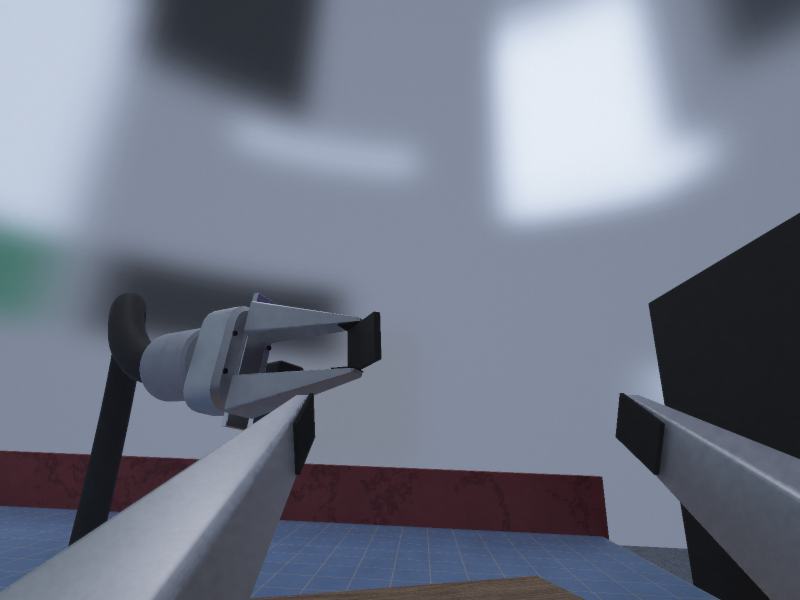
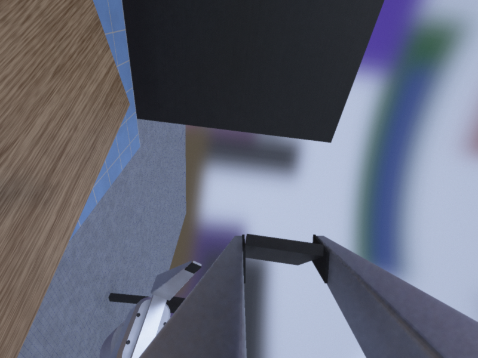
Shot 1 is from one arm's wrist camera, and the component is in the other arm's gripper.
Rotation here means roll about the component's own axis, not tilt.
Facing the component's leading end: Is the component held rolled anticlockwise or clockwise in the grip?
anticlockwise
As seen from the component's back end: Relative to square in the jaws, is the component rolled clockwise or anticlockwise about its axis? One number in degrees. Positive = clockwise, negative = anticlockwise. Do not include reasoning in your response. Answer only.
+8
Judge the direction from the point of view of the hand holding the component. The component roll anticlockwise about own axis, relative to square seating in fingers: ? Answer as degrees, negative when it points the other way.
-8
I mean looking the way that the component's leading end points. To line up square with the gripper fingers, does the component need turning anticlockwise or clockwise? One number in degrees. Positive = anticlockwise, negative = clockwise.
+8
